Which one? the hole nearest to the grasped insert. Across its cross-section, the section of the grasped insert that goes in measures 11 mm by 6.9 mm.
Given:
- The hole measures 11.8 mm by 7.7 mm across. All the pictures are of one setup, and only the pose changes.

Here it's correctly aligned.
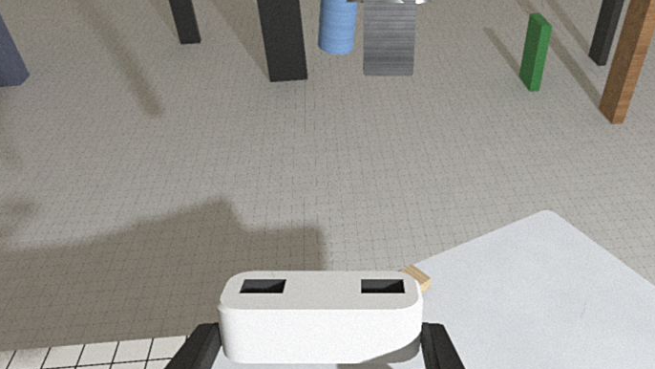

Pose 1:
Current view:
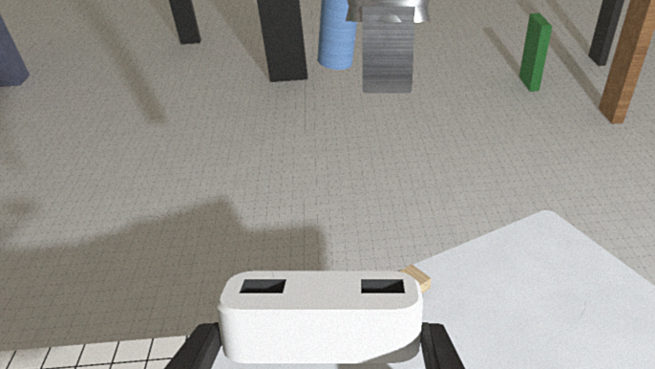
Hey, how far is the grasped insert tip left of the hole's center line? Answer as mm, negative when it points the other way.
0.1
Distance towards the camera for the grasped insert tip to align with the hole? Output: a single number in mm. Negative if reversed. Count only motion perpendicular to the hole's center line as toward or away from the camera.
-0.1
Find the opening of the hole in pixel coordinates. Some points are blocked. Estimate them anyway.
(382, 286)

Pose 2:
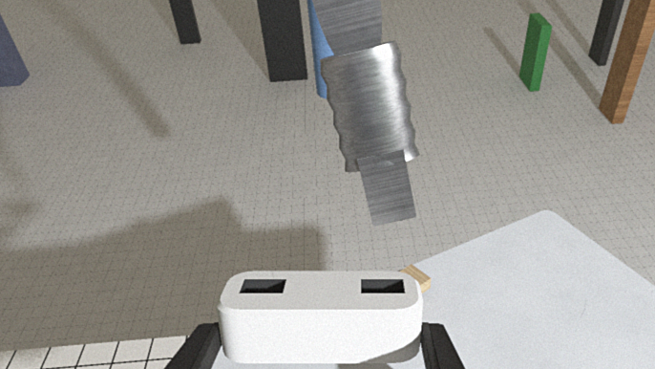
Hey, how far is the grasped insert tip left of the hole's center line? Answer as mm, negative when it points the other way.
-2.4
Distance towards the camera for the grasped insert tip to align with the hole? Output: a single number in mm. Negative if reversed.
-1.2
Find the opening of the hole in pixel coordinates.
(382, 286)

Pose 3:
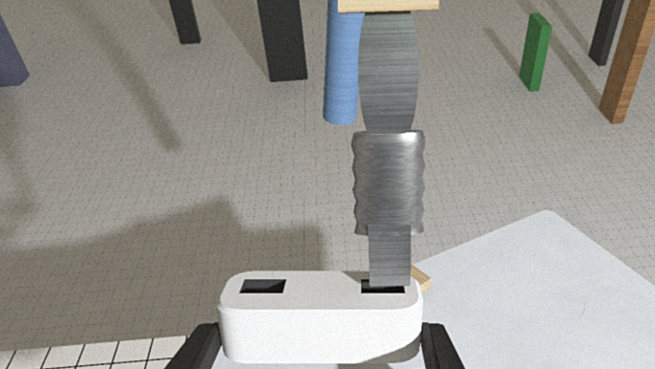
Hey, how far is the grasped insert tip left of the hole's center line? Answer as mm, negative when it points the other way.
-1.8
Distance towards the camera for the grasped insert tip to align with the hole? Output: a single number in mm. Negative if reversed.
1.0
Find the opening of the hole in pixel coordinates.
(382, 286)
